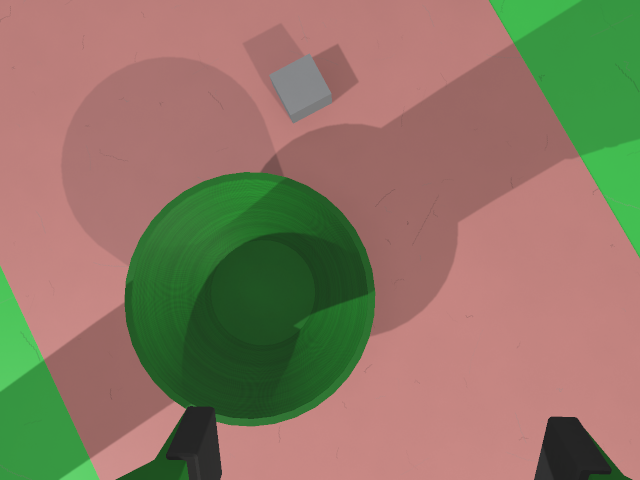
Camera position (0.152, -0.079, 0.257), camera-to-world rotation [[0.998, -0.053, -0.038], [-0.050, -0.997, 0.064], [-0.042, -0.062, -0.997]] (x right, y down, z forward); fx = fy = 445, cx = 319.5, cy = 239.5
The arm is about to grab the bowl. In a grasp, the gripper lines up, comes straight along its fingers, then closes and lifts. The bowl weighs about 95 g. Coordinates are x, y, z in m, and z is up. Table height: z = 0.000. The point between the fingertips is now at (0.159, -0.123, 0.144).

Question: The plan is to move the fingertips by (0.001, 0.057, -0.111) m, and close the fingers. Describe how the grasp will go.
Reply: It swings in the fingers, since they grip too far from its center of mass.

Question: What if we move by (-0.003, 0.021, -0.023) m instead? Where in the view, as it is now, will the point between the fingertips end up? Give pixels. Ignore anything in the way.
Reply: (355, 346)

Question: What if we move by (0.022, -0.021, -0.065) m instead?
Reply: (421, 433)

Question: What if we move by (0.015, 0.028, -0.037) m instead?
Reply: (408, 315)

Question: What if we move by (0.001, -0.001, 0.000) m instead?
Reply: (380, 449)
